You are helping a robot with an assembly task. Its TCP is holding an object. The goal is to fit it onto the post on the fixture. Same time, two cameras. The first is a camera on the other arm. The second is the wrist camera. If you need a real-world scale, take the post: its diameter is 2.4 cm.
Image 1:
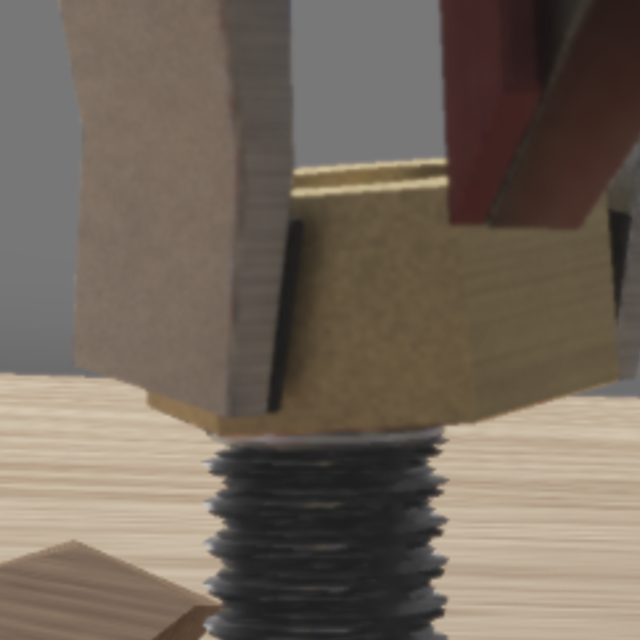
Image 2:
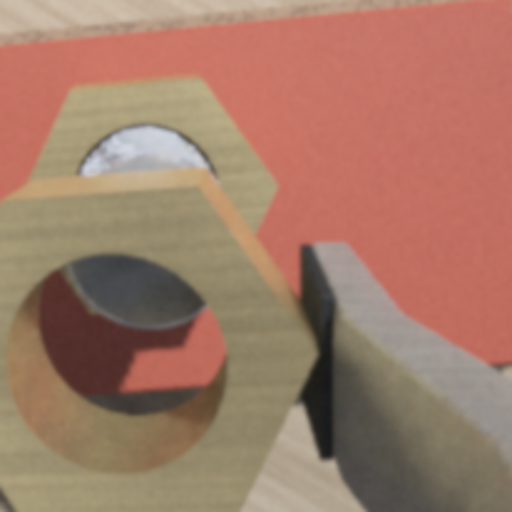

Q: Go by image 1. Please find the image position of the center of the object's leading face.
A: [380, 395]

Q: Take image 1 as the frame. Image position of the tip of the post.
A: [325, 418]

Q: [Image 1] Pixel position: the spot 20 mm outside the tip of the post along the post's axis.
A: [324, 209]

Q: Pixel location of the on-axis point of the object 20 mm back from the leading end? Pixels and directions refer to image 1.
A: [363, 180]

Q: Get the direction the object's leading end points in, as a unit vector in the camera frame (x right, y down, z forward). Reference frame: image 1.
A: [0.08, 1.00, 0.06]

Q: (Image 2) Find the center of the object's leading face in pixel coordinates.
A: [133, 320]

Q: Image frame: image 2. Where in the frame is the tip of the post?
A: [150, 243]

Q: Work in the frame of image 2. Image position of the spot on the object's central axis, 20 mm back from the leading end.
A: [115, 362]

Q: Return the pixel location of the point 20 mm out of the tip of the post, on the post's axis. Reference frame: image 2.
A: [152, 275]

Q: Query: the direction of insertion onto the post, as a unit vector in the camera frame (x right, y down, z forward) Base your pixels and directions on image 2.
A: [0.07, -0.03, 1.00]

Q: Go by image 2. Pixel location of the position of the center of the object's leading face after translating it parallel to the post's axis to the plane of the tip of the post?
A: [133, 315]

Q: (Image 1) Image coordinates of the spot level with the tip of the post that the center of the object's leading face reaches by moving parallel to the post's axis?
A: [380, 425]

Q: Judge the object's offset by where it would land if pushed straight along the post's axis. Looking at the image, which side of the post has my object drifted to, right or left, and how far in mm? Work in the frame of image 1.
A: Right, 5.2 mm

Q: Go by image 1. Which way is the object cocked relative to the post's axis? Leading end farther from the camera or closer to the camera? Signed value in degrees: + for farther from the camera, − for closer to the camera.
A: 4

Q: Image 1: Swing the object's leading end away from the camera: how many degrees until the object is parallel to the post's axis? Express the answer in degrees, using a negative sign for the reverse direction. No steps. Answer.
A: -4

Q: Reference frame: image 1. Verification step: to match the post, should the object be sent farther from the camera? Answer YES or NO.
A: YES

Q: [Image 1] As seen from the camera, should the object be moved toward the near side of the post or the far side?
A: far

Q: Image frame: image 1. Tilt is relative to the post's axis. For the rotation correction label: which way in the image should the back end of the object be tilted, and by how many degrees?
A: Right, 4°
